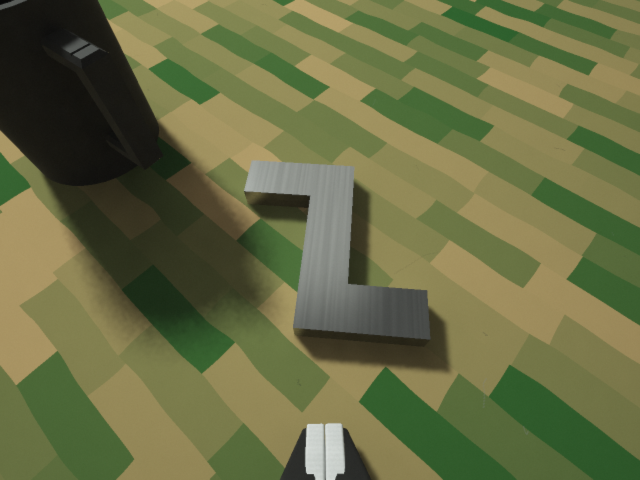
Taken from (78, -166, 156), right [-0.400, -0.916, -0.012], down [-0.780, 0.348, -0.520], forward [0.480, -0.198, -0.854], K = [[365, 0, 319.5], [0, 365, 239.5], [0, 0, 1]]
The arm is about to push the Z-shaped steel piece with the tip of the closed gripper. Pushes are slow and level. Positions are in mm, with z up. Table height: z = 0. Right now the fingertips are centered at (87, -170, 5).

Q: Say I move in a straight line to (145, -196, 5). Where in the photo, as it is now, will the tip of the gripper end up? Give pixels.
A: (325, 273)

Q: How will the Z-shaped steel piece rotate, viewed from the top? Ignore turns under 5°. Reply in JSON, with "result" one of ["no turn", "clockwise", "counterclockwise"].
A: {"result": "no turn"}

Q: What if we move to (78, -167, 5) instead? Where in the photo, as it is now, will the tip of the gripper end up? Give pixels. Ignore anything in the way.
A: (327, 461)
